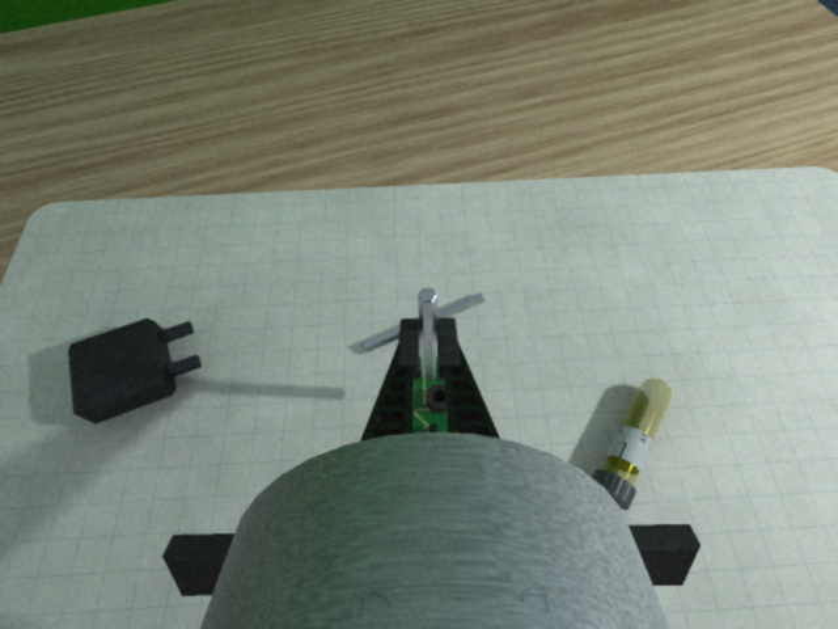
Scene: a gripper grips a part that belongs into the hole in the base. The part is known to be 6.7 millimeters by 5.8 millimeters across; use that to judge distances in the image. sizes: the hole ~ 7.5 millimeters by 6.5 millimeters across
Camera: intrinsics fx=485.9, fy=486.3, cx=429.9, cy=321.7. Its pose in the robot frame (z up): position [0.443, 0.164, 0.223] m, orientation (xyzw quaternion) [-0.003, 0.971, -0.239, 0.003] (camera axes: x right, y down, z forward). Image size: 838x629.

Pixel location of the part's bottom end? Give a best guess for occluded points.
[429, 376]

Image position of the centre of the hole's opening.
[439, 396]

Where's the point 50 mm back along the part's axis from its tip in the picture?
[428, 328]

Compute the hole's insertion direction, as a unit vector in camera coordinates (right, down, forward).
[0.00, 0.46, 0.89]

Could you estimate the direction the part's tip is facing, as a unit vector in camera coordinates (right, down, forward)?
[0.00, 0.47, 0.88]

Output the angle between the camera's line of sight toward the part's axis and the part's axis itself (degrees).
22°

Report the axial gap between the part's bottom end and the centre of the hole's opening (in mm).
18.7 mm

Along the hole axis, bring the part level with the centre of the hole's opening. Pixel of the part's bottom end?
[429, 389]

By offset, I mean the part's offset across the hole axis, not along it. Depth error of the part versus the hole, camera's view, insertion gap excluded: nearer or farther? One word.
farther

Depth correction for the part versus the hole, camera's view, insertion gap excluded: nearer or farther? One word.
nearer

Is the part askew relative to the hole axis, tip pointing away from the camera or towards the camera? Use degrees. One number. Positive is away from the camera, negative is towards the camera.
0

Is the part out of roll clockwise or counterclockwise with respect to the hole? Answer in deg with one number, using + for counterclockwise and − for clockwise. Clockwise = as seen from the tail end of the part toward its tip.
0

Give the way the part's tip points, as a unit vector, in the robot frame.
[0.00, 0.00, -1.00]

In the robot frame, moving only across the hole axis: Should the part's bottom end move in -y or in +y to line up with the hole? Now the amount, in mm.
+y, 3.3 mm

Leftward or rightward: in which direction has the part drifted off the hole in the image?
Leftward

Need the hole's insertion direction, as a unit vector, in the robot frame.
[0.00, 0.00, -1.00]
